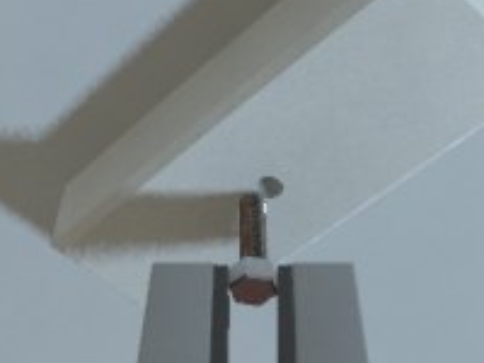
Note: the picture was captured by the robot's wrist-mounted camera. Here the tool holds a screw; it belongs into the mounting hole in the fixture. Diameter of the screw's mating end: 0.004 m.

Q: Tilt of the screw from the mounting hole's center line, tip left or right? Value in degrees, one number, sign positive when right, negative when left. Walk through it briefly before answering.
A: Tip at (253, 200)
10 mm back along its center line: (253, 247)
If it were straight, that would be at (249, 247)
The difference has a component of 3.6 px right
At about 6.99 px/mm, that's 3.6 / 6.99 = 0.5 mm
Its rear end leans asin(0.5 / 10) = 3° that way, so its tip points left
So: -3
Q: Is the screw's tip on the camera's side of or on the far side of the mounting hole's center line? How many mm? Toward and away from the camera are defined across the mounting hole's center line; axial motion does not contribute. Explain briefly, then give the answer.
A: Tip at (253, 200), mounting hole at (268, 187)
Gap along the axis ≈ 0.2 mm
Pushed straight in, it lands at (253, 199)
Its miss has a component of 13.2 px away from the camera
Scale that way ≈ 5.0 px/mm
Offset = 13.2 / 5.0 = 2.6 mm
So: far side, 2.6 mm
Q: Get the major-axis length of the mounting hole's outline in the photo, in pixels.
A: 29 px
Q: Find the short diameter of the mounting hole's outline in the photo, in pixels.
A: 21 px
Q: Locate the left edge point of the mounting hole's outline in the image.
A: (254, 186)
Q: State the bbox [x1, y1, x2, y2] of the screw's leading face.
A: [239, 190, 266, 210]
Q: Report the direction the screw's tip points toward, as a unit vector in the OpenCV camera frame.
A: [0.00, -0.71, 0.70]
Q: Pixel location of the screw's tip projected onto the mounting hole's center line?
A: (268, 188)
